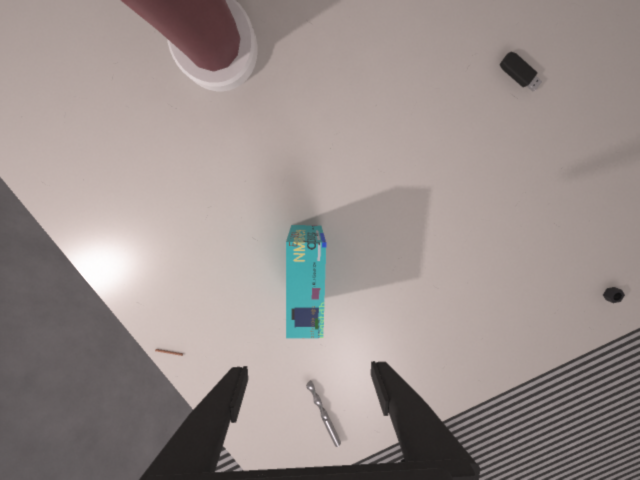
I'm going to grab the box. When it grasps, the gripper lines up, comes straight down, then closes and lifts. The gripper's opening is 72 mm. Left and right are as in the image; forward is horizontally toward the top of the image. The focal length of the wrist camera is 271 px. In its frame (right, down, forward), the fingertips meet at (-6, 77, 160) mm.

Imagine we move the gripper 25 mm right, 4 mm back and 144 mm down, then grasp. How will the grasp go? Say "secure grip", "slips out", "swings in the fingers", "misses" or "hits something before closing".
hits something before closing
